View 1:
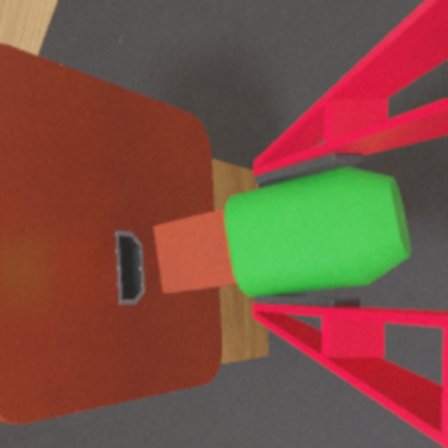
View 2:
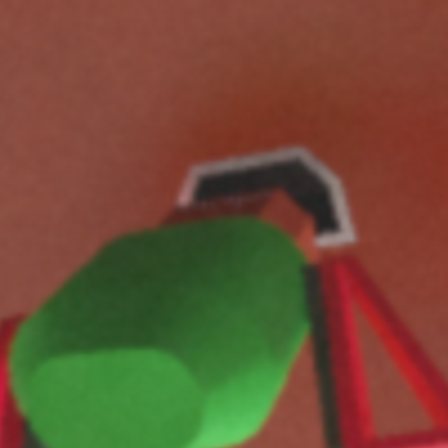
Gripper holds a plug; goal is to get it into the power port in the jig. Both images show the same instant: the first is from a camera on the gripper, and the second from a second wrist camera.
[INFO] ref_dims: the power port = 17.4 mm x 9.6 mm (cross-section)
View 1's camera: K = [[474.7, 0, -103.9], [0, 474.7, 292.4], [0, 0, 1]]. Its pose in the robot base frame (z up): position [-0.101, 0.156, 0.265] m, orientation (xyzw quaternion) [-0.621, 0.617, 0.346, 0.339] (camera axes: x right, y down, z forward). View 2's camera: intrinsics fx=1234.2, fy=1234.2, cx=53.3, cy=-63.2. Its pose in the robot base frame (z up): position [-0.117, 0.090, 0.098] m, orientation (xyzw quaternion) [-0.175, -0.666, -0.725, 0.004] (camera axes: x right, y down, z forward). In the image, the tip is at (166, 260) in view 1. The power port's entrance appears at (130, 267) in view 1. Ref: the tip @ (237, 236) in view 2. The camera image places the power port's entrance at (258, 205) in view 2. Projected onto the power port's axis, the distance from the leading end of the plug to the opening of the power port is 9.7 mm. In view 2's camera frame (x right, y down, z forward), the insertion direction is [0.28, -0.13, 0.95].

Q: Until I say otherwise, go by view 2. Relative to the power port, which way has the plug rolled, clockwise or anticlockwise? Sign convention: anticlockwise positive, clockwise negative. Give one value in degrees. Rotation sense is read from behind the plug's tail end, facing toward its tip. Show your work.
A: Across its tip, its midline runs from (227, 196) to (248, 276)
Matched to the power port, that would run from (227, 196) to (248, 276)
So it's rolled about 0°
Final answer: 0
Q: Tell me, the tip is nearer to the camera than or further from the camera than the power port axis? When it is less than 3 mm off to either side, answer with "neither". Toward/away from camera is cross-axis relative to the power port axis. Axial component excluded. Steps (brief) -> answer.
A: View 2: tip at (237, 236), power port at (258, 205)
View 1: tip at (166, 260), power port at (130, 267)
Let g be the gap along the axis, d the offset away from view 2's camera, and s the offset to the right in view 2
s ≈ -0.9 mm
In view 2 it looks 4.0 mm out along the axis: 0.35 g + 0.94 d + 0.01 s = 4.0
In view 1 it looks 8.4 mm out along the axis: 0.85 g - 0.41 d - 0.33 s = 8.4
Solving: g = 9.8 mm, d = 0.6 mm
Final answer: neither
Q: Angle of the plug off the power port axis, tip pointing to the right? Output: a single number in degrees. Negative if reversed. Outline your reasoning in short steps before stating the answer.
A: Tip at (237, 236)
30 mm back along its center line: (157, 345)
If it were straight, that would be at (189, 359)
The difference has a component of 34.7 px to the left
At about 11.69 px/mm, that's 34.7 / 11.69 = 3.0 mm
Its tail end leans asin(3.0 / 30) = 6° that way, so its tip points to the right
Final answer: +6
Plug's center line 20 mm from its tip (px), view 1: (259, 242)
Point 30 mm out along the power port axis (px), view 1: (260, 254)
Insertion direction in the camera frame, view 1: [-0.53, 0.05, 0.85]
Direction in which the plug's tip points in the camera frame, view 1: [-0.57, 0.14, 0.81]
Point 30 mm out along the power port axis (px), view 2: (218, 311)
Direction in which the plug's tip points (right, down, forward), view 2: [0.37, -0.10, 0.92]
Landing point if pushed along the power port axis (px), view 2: (249, 206)
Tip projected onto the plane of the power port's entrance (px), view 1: (130, 263)
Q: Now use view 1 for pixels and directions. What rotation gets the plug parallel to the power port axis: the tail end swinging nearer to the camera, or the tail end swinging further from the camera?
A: Nearer
